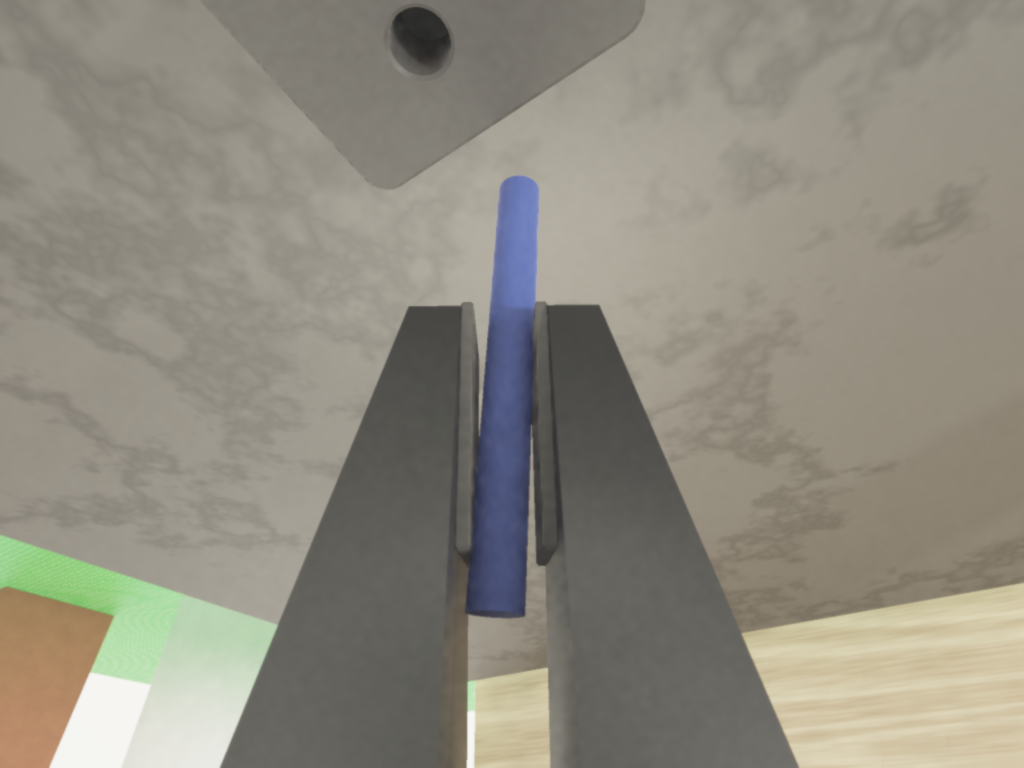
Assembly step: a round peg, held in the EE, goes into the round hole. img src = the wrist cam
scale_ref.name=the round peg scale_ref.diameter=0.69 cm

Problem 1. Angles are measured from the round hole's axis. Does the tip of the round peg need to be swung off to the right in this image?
No.

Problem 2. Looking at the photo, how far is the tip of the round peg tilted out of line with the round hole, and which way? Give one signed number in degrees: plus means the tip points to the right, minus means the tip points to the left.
2°

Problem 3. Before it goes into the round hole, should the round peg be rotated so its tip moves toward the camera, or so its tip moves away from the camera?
It should be rotated so its tip moves away from the camera.

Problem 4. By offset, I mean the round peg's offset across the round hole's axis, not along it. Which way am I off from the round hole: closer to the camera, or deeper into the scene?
Deeper into the scene.

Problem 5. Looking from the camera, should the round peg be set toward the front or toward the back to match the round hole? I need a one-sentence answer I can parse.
It should be set toward the front.

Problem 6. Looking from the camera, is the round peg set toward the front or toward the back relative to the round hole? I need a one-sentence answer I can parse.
It is set toward the back.

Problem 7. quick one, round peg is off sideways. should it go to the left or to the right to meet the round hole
to the left
